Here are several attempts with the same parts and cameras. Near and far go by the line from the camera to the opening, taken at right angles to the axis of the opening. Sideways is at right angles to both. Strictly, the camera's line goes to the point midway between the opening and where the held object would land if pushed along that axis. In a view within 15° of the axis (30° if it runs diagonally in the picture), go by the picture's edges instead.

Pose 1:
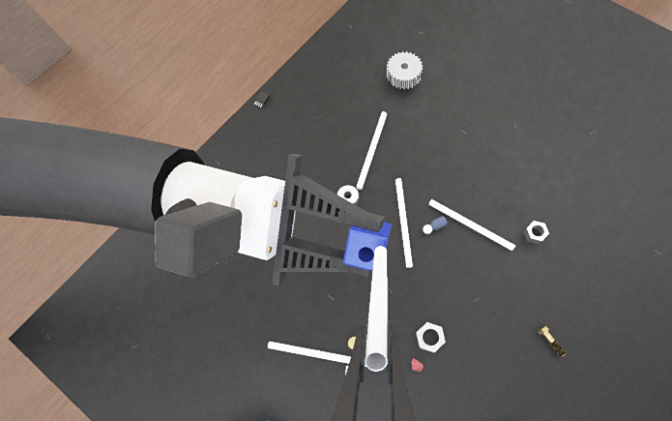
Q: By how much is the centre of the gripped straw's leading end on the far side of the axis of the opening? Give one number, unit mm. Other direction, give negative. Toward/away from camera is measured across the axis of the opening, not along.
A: -7.1

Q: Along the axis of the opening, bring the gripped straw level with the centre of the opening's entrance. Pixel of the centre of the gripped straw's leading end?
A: (381, 250)

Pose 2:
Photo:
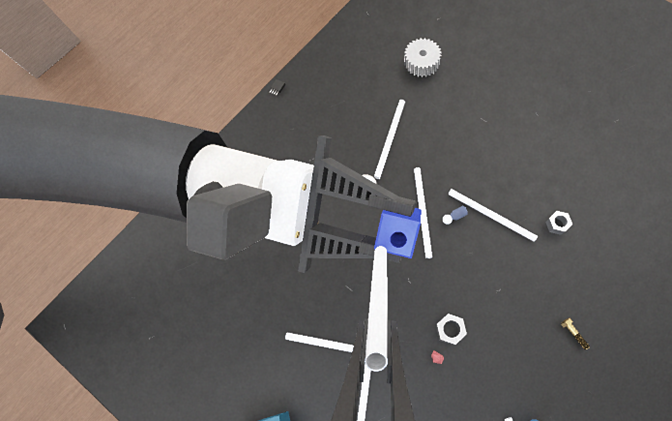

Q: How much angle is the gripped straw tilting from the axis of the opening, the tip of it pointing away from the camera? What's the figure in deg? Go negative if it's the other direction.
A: +1.9

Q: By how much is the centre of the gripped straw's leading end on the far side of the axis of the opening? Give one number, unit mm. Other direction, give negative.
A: +11.8

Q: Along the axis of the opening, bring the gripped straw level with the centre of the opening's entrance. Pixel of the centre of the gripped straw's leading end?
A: (380, 251)

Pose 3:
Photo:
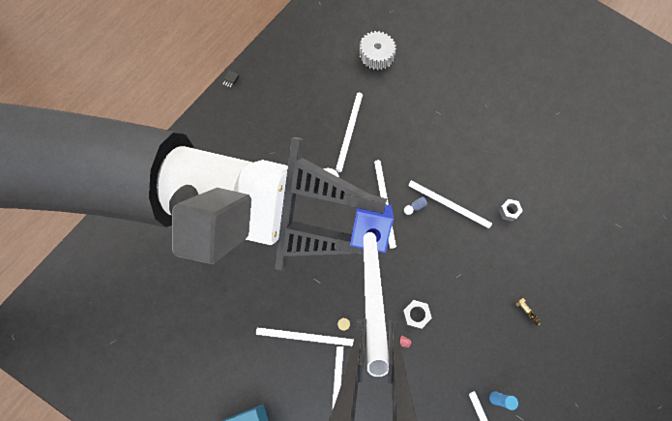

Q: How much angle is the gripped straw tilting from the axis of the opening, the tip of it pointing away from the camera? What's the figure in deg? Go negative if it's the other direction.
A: -3.2

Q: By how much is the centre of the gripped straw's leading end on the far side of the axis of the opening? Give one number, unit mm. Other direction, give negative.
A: -3.7

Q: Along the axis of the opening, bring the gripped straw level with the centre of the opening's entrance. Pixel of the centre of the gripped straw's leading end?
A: (370, 230)

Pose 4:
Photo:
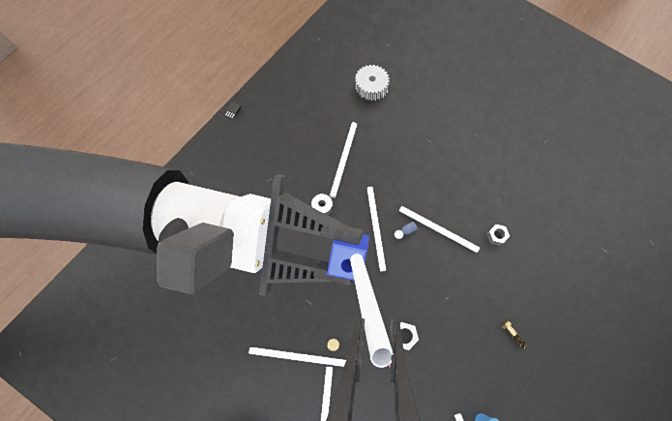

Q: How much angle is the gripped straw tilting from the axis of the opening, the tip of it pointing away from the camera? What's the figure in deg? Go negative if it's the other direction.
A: +5.1

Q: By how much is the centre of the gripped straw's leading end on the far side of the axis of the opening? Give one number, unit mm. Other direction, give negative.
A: -16.9

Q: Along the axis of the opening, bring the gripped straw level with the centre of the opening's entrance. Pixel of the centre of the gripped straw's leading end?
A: (359, 246)

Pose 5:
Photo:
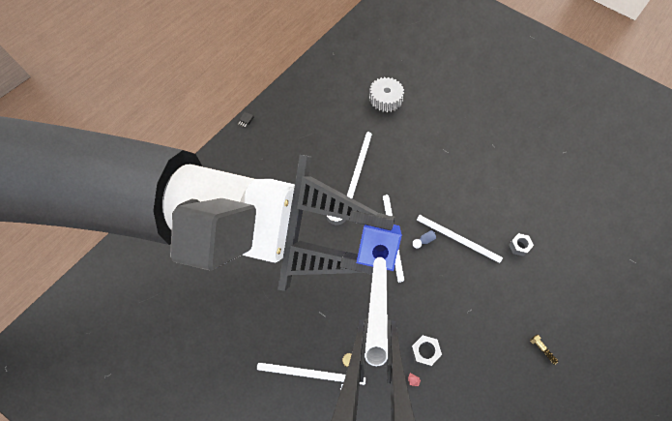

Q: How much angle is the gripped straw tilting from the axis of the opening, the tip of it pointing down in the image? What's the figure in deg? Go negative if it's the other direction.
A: -0.7

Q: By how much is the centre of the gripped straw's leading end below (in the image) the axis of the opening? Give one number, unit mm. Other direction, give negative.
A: +6.9

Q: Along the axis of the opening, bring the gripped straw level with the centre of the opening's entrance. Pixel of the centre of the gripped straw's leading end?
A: (379, 262)

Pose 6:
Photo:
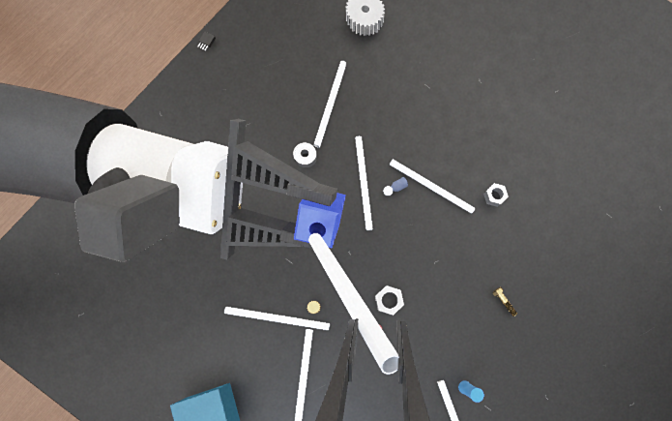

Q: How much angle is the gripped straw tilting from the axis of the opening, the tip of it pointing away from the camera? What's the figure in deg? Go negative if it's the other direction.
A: +10.8

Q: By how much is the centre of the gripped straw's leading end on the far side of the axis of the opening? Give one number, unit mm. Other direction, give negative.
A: +2.6

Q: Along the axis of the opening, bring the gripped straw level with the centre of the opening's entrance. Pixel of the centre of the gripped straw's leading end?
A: (317, 234)

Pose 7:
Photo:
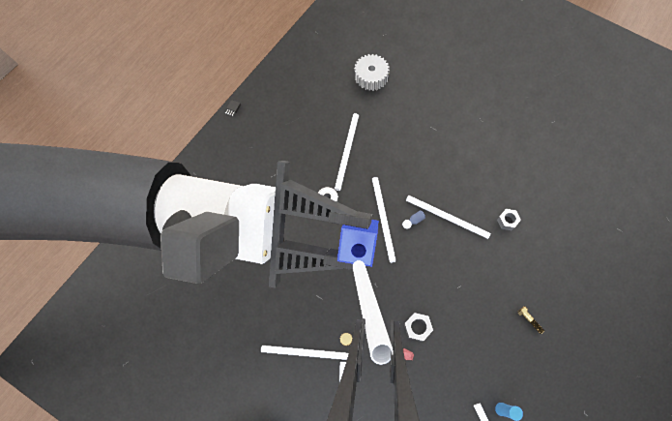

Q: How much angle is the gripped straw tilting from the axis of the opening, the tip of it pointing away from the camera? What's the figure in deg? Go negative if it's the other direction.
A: +7.3

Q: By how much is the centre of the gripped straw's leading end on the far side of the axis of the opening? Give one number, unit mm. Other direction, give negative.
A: +3.4

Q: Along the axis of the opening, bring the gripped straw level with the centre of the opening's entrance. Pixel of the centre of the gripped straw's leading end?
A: (360, 255)

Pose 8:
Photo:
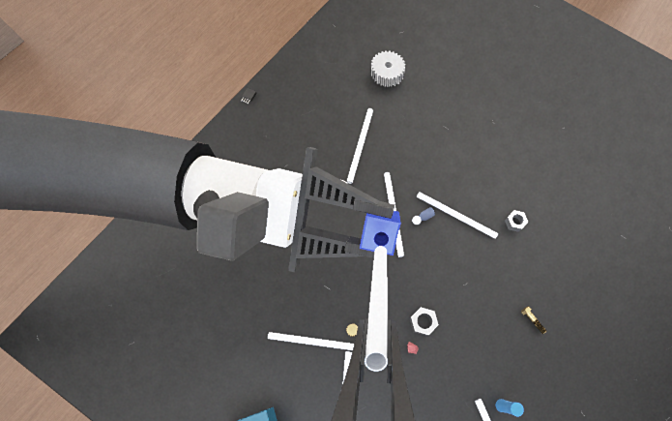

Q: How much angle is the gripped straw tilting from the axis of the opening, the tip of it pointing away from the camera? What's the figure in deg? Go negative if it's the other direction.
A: 0.0

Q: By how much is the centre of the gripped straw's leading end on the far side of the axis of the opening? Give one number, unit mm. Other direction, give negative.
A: 0.0

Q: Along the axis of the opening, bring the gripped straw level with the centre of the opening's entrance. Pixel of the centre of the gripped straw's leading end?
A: (381, 239)
